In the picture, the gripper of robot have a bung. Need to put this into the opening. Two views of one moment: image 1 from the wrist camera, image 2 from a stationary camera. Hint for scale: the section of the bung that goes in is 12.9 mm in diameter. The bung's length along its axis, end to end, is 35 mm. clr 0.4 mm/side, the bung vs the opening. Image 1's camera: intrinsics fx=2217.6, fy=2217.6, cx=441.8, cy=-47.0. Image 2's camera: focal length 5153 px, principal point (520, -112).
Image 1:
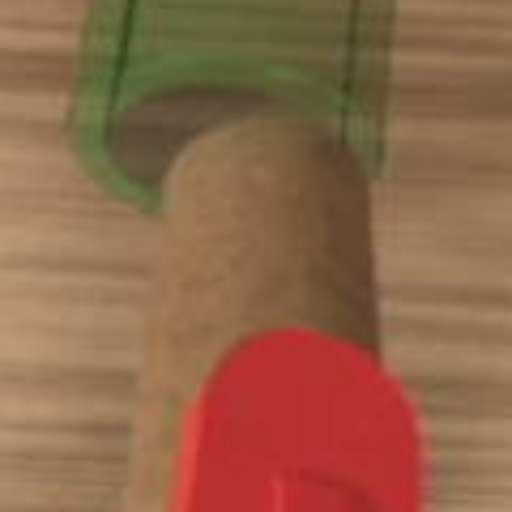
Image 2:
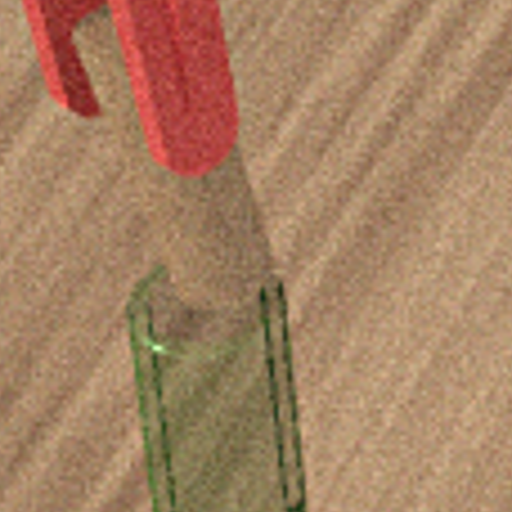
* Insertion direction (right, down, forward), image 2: [0.05, 0.79, 0.62]
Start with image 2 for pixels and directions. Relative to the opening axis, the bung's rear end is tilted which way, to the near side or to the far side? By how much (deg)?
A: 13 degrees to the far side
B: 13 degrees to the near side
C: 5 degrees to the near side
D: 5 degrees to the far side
A
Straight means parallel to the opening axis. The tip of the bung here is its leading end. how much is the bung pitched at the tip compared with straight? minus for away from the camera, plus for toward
+13°
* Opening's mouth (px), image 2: (206, 301)
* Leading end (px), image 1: (266, 197)
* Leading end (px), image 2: (226, 278)
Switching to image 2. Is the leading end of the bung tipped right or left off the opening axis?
Right
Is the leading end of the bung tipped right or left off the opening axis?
Right
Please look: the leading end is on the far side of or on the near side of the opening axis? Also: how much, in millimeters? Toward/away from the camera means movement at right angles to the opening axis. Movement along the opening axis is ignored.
Far side, 1.5 mm
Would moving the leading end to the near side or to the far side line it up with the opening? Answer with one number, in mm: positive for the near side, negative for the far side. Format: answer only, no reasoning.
1.5
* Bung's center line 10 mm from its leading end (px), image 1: (263, 323)
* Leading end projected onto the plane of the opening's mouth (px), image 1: (269, 170)
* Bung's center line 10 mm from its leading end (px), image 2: (200, 205)
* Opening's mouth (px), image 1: (223, 152)
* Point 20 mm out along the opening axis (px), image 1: (181, 480)
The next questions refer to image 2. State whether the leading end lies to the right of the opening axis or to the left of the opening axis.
Right
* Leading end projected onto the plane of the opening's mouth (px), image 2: (228, 290)
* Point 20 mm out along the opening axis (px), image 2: (190, 169)
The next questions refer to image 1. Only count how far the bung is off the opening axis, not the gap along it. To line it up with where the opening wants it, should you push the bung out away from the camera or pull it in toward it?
Pull in
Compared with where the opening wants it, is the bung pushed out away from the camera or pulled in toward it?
Pushed out
